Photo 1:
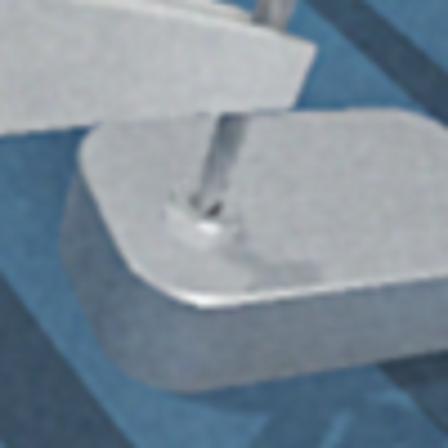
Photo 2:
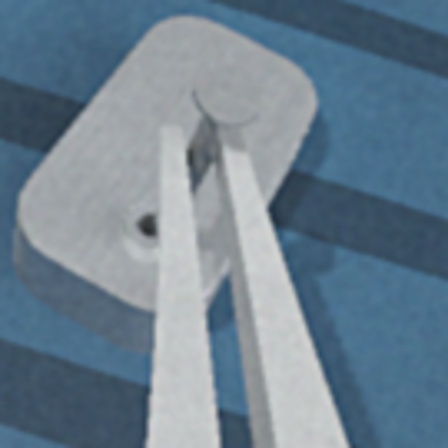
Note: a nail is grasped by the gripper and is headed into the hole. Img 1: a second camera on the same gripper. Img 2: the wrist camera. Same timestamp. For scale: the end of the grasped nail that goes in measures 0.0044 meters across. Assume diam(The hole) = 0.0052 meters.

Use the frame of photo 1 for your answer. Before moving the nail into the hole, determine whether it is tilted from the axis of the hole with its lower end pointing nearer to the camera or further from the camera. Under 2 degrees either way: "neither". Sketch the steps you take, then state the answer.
If it were straight, the nail would be seen about 52° from end-on
It's seen about 46° from end-on
Its top leans 52 - 46 = 6° nearer to the camera, so its lower end points further from the camera
=> further
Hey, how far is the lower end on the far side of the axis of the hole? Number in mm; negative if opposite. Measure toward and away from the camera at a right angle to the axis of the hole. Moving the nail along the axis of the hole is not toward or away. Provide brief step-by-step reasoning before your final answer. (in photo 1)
Photo 1: lower end at (203, 215), hole at (206, 203)
Photo 2: lower end at (159, 238), hole at (151, 225)
Let g be the gap along the axis, d the offset away from photo 1's camera, and s the offset to the right in photo 1
s ≈ 0.1 mm
In photo 1 it looks -1.7 mm out along the axis: 0.79 g + 0.61 d = -1.7
In photo 2 it looks 2.1 mm across the axis (right is positive): -0.66 d + 0.75 s = 2.1
Solving: g = 0.2 mm, d = -3.1 mm
=> -3.1
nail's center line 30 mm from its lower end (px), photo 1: (260, 45)
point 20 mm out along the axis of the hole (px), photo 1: (244, 86)
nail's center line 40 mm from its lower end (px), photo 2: (220, 112)
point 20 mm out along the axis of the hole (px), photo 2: (171, 159)
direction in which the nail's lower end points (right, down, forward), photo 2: [-0.17, 0.50, 0.85]
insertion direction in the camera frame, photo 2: [-0.13, 0.58, 0.81]
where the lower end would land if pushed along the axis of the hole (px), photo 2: (159, 239)
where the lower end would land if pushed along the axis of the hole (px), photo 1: (202, 216)
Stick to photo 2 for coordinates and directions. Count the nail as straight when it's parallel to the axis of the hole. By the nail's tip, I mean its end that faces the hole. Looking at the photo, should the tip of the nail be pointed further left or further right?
It should be pointed further right.
